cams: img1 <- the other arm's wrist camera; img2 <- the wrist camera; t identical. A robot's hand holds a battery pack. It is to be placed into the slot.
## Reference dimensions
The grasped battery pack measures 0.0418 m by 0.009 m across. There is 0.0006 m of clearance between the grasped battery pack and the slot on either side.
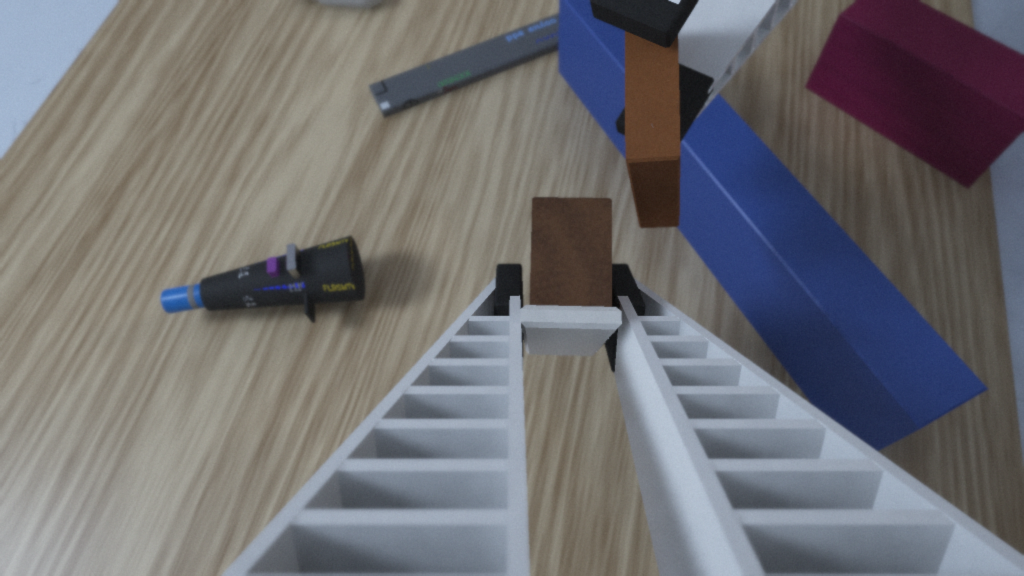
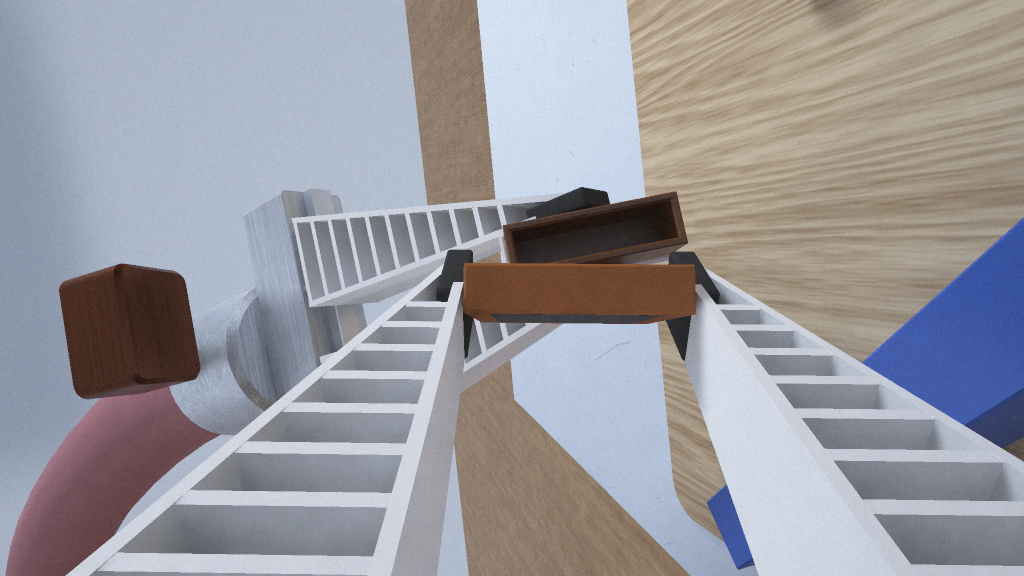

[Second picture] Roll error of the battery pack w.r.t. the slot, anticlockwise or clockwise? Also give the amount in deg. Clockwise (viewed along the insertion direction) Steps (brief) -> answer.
Across its leading end, its midline runs from (484, 305) to (644, 306)
Matched to the slot, that would run from (485, 321) to (642, 290)
So it's rolled about 12° clockwise
Answer: 12° clockwise

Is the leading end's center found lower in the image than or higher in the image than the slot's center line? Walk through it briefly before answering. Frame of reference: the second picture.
Leading end at (564, 305), slot at (595, 233)
Gap along the axis ≈ 3.7 mm
Pushed straight in, it lands at (563, 306)
Its miss has a component of 72.8 px toward the bottom of the picture
Scale that way ≈ 3.79 px/mm
Offset = 72.8 / 3.79 = 19.2 mm
Answer: lower

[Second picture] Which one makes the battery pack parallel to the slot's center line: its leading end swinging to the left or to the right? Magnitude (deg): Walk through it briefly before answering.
Leading end at (564, 305)
30 mm back along its center line: (572, 296)
If it were straight, that would be at (574, 295)
The difference has a component of 2.4 px to the left
At about 4.8 px/mm, that's 2.4 / 4.8 = 0.5 mm
Its tail end leans asin(0.5 / 30) = 1° that way, so its leading end points to the right
Answer: 1° left

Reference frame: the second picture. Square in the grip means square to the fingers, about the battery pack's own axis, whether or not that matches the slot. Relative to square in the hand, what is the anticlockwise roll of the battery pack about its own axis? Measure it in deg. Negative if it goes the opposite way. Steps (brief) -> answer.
Across its leading end, its midline runs from (484, 305) to (644, 306)
Square in the fingers, that would run from (484, 305) to (644, 306)
So it's rolled about 0°
Answer: 0
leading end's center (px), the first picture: (656, 199)
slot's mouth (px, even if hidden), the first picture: (566, 233)
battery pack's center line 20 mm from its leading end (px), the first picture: (655, 105)
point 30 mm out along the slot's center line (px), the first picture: (568, 105)
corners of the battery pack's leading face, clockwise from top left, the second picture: (484, 289), (644, 290), (644, 322), (484, 320)
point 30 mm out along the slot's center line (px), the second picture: (612, 209)
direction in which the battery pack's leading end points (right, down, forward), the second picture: [0.03, 0.09, 1.00]
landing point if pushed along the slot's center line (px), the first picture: (656, 217)

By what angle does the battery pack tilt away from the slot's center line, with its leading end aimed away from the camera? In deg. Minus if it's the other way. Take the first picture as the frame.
+1

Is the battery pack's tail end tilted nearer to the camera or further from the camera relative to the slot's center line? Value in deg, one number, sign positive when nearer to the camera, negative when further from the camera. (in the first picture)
+1
